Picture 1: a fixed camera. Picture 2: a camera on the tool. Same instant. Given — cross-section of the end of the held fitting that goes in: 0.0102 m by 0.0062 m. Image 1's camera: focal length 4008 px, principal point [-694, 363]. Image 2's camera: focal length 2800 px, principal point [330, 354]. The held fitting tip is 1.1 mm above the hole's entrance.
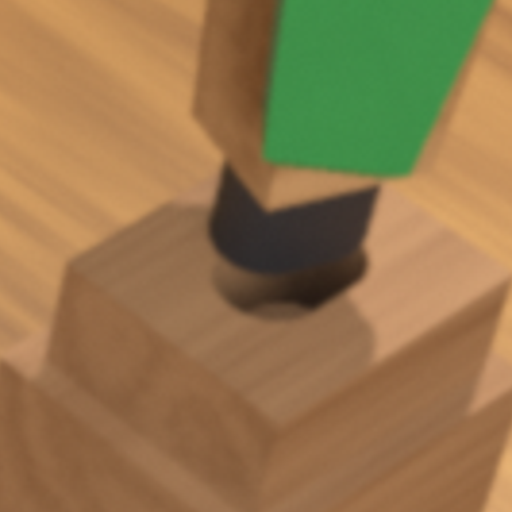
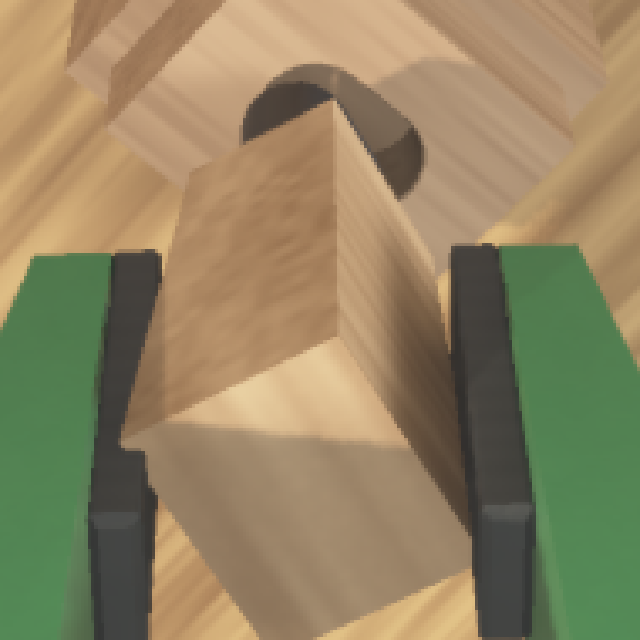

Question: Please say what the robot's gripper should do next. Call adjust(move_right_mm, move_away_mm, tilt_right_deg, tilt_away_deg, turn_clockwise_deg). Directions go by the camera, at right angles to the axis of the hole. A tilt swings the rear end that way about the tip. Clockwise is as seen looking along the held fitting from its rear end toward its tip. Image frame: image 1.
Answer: adjust(0.7, -1.5, 0, -1, -19)
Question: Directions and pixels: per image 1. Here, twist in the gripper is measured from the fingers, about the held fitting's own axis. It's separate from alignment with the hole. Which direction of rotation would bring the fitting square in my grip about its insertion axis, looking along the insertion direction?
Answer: Clockwise
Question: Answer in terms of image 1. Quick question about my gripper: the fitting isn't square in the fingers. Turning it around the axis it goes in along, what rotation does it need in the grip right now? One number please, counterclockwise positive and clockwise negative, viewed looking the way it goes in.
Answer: -28.8°
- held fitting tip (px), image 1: [286, 236]
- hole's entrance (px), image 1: [290, 267]
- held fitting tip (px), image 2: [313, 154]
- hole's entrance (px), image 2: [340, 138]
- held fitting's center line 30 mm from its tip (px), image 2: [306, 432]
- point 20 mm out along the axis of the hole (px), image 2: [348, 309]
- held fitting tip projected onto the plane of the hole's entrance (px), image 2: [313, 145]
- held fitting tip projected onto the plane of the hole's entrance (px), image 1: [282, 249]
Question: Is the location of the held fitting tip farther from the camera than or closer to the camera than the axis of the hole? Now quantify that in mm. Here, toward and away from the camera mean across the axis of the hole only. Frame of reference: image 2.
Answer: 0 mm
